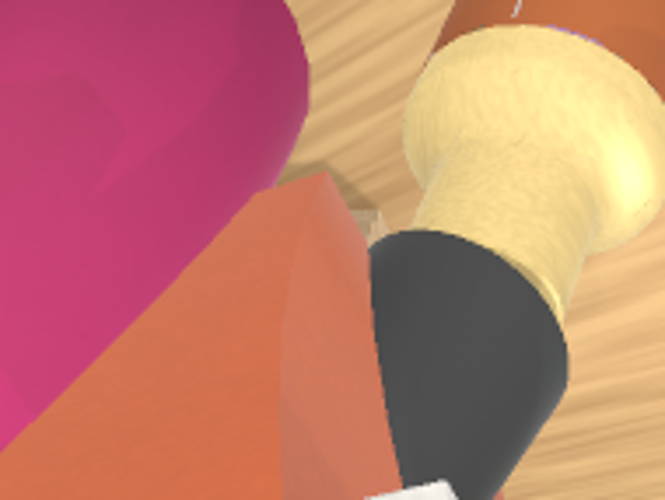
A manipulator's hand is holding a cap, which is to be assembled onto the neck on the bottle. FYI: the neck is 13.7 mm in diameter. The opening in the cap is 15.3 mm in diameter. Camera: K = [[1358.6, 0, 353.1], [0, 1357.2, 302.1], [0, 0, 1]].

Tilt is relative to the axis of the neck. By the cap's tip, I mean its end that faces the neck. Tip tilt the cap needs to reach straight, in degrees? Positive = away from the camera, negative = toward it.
-8°

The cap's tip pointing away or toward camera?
away

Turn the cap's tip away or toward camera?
toward

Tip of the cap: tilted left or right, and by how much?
Right by 12°

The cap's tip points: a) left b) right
b

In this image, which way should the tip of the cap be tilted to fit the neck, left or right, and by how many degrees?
Left, 12 degrees
